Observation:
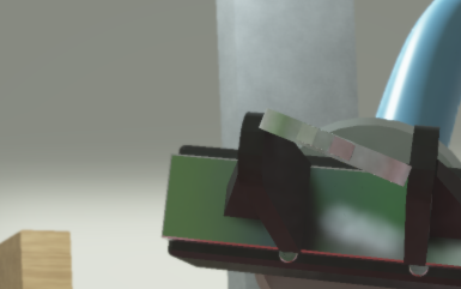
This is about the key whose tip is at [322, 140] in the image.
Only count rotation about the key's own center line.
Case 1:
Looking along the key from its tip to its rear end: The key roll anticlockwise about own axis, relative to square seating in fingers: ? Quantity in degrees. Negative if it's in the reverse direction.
-17
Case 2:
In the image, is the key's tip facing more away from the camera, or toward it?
Toward
